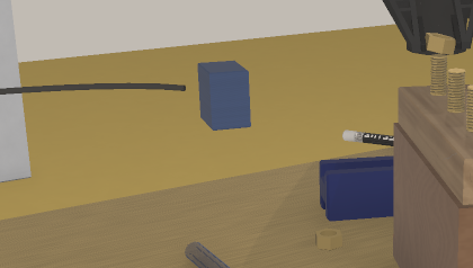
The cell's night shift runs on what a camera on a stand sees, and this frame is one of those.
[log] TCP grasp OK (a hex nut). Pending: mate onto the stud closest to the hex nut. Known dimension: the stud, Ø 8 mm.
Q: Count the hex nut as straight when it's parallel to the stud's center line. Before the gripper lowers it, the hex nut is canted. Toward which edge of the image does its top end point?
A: Right

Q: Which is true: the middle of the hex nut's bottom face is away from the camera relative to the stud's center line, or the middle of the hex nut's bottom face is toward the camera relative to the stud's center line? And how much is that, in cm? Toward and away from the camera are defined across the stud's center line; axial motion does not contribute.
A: Unclear from this view: probably between 0.2 cm toward and 0.9 cm away. A closer look or another angle would help.

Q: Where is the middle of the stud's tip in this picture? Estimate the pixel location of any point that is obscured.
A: x=439, y=55

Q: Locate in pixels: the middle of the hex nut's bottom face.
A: x=438, y=50

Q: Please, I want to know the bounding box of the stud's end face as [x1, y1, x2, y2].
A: [430, 54, 447, 57]

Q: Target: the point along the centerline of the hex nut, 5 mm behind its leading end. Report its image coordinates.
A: x=440, y=40

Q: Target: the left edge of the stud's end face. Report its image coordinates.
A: x=430, y=55

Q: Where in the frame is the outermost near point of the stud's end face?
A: x=439, y=57

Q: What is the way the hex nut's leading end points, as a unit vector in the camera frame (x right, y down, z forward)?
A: [-0.21, 0.94, 0.28]

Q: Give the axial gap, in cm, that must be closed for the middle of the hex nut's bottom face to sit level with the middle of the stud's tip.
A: 0.2 cm

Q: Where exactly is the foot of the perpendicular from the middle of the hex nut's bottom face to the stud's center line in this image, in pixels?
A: x=439, y=52

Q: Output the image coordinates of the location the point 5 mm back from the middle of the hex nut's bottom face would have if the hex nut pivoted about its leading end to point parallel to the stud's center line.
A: x=438, y=40

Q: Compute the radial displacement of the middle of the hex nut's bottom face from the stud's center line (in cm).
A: 0.4 cm
